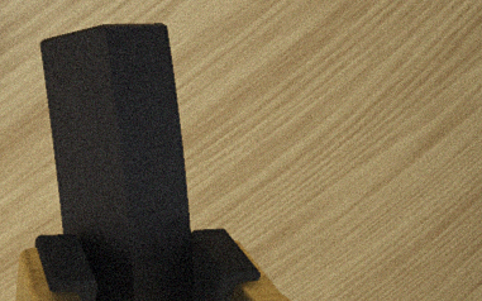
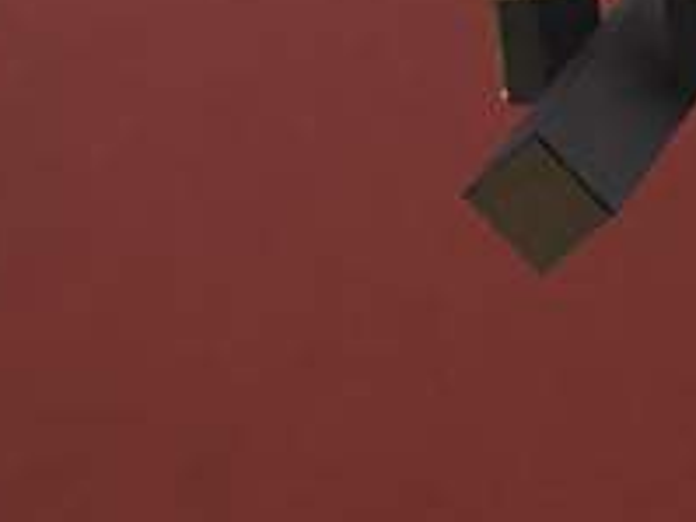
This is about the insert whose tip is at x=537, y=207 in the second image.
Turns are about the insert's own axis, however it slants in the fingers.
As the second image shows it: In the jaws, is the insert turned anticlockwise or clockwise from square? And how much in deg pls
30° anticlockwise
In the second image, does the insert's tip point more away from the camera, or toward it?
toward
